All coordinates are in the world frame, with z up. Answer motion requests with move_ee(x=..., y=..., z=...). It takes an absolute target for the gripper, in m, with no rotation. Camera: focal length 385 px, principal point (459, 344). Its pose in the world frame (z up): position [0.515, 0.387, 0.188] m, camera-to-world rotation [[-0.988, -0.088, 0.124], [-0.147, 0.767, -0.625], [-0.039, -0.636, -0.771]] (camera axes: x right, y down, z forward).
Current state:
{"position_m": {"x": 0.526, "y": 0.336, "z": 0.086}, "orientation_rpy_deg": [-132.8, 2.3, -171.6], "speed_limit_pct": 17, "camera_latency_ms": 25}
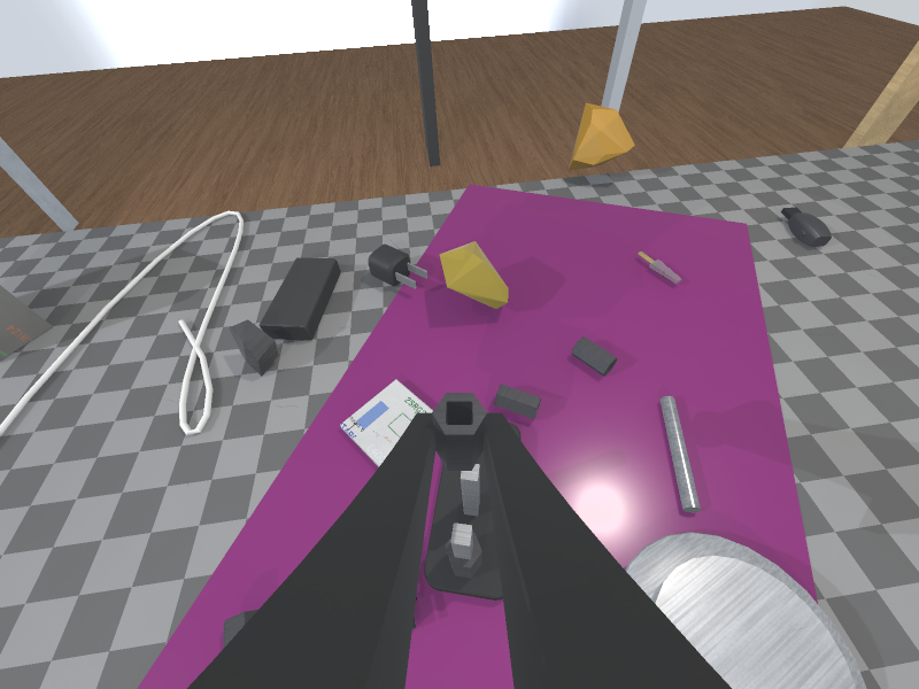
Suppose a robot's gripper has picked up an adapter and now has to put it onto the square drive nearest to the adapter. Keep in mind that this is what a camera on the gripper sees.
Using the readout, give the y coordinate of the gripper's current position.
0.336 m
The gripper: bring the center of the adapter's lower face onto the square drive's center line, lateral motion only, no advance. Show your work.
Now at {"x": 0.526, "y": 0.336, "z": 0.086}
Move by {"x": -0.002, "y": -0.006, "z": 0.000}
x: 0.526 - 0.002 = 0.524
y: 0.336 - 0.006 = 0.330
z: 0.086 + 0.000 = 0.086
So: move_ee(x=0.524, y=0.330, z=0.086)
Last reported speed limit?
17%
